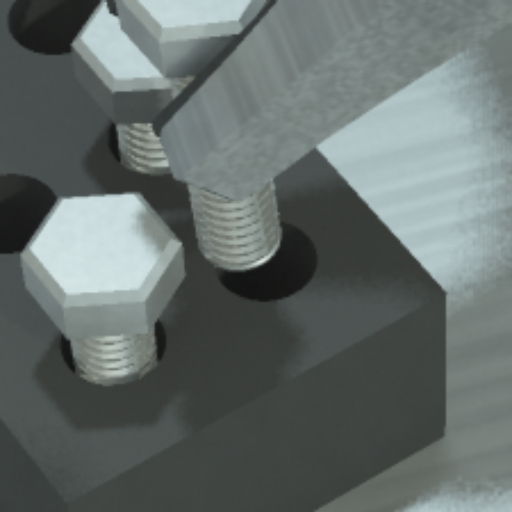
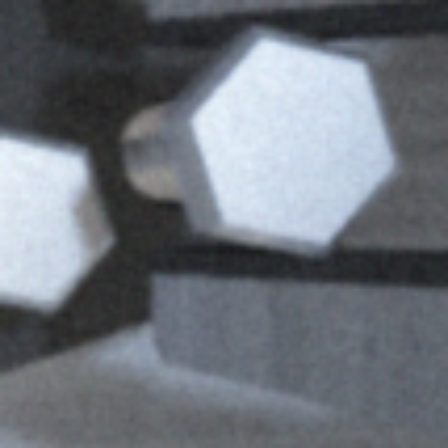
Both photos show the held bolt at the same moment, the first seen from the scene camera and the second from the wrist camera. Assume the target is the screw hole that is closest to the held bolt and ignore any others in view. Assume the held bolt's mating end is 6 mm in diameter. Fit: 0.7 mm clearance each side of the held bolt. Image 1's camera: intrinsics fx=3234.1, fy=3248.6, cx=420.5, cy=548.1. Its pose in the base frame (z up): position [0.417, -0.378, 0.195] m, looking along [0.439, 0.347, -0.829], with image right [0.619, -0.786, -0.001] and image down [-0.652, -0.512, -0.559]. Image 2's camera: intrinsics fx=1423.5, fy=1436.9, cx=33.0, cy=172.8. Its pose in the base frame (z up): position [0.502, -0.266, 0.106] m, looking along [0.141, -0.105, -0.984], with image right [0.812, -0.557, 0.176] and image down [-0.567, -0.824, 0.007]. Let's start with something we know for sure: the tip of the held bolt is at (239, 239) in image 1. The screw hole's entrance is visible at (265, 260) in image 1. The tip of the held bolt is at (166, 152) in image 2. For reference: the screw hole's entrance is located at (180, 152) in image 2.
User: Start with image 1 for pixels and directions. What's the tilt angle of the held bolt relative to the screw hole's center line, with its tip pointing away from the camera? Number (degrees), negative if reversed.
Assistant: 0.2
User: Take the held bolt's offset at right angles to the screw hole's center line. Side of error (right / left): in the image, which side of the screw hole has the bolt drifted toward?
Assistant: Left
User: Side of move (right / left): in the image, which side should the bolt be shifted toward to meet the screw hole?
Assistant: Right
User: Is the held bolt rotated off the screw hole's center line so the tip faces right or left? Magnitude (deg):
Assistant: right, 3.1 deg
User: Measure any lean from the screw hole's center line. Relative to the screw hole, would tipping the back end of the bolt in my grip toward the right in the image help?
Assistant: Yes
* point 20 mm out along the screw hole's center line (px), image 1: (253, 66)
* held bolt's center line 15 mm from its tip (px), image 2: (228, 147)
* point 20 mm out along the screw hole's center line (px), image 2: (289, 149)
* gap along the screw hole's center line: 2.9 mm
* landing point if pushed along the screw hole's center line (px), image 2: (154, 152)
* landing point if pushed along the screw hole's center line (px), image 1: (241, 266)
